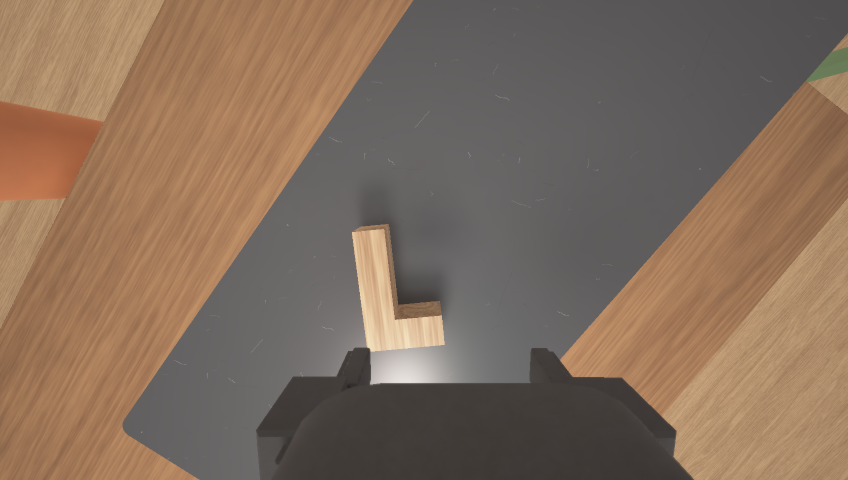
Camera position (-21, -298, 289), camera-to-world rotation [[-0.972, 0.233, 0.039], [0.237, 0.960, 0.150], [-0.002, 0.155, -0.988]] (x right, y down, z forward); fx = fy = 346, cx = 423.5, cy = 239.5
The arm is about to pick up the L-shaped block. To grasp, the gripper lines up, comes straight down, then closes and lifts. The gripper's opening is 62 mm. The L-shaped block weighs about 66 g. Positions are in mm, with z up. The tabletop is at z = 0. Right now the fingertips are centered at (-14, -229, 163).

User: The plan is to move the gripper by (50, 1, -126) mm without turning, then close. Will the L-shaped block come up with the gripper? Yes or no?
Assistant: No
